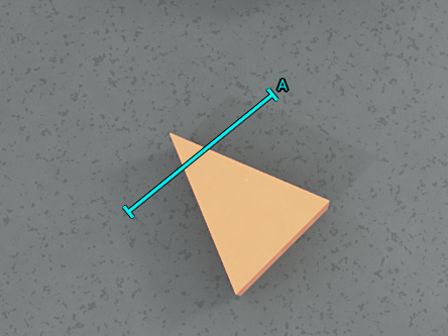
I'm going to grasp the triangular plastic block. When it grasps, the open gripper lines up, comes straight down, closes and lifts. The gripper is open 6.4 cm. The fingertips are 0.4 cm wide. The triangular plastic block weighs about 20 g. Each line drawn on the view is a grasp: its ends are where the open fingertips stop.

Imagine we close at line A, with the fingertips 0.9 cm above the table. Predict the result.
It's held firmly, and lifts cleanly.
